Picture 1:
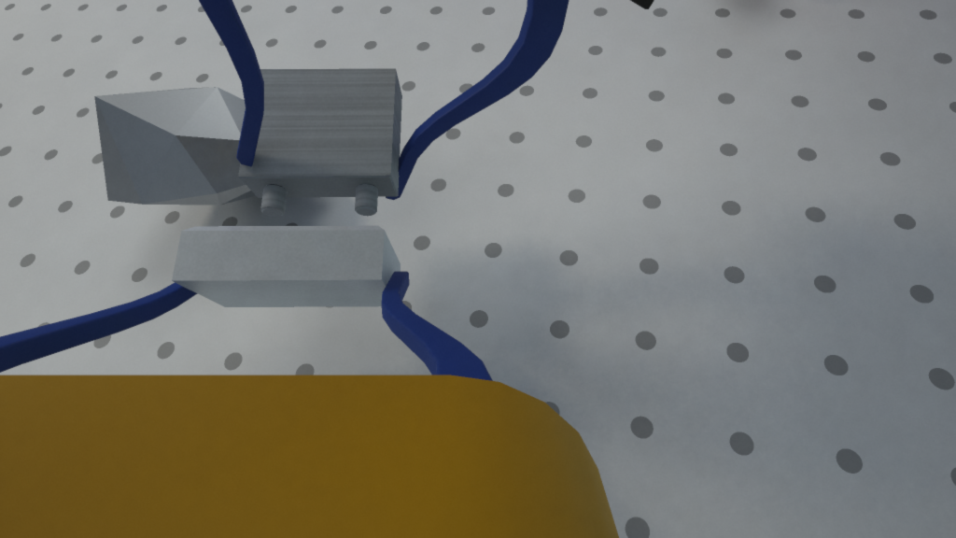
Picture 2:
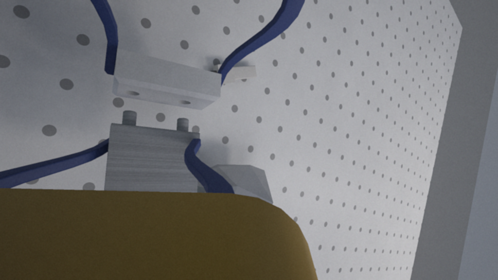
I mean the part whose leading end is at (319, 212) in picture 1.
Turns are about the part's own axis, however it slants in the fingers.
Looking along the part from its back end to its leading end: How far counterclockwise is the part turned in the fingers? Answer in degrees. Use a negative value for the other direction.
-30

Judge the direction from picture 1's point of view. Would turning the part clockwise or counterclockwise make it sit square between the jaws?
Clockwise
